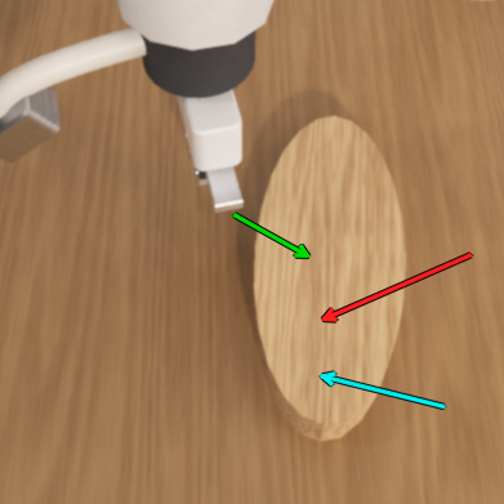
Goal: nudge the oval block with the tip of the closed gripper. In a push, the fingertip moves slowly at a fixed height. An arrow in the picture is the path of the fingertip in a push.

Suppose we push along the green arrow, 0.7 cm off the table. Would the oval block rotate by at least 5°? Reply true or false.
false
